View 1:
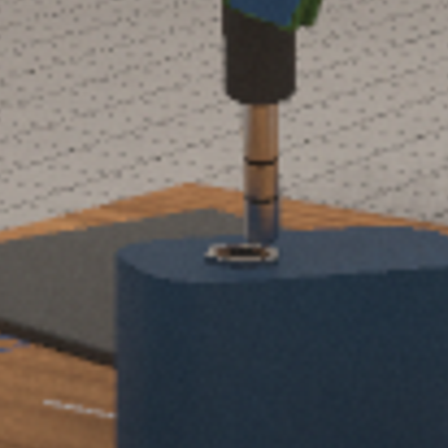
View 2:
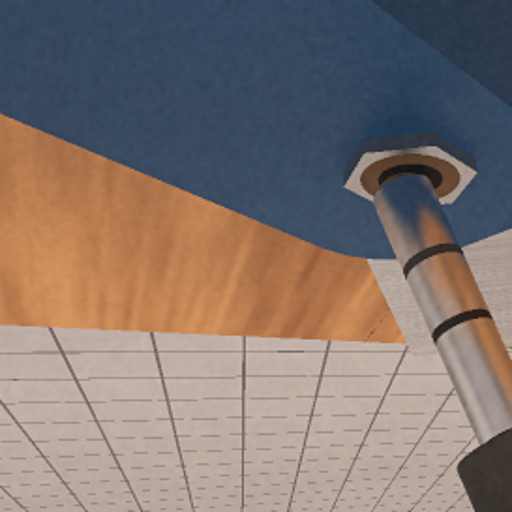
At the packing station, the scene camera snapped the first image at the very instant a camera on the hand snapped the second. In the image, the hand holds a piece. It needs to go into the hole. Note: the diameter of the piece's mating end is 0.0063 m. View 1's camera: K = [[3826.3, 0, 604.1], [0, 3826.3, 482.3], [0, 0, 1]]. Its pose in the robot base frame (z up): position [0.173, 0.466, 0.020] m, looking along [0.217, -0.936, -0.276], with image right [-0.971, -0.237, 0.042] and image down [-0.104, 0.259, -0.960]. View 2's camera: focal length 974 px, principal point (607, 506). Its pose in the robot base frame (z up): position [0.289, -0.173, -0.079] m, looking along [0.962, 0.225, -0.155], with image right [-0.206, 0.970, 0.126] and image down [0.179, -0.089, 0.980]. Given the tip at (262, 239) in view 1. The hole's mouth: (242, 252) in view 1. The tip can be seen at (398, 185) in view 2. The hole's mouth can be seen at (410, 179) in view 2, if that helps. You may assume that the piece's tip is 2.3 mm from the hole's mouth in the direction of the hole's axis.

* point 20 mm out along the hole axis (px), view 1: (244, 142)

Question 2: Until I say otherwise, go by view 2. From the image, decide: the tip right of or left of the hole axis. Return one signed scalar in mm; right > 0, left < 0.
-1

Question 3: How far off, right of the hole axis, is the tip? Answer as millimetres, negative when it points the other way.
-1

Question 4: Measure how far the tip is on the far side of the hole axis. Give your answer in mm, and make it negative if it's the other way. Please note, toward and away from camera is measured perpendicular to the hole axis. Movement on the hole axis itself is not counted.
-3

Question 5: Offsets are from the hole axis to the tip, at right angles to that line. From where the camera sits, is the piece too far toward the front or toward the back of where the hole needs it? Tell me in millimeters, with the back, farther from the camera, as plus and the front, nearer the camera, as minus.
-3 mm
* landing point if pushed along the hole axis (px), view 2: (396, 164)
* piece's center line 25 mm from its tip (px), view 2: (494, 400)
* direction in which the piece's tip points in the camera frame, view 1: [-0.03, 0.84, 0.55]
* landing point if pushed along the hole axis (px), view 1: (262, 252)

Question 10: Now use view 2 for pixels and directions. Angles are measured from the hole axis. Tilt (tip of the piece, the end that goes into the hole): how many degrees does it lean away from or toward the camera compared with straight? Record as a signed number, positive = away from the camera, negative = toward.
3°

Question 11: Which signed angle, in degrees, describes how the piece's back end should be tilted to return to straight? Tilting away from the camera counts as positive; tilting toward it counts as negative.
+3°

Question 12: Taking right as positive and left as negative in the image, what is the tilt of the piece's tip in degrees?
-17°
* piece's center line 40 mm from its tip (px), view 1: (259, 37)
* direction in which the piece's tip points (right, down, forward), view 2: [-0.41, -0.90, 0.15]
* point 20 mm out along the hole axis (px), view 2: (429, 359)
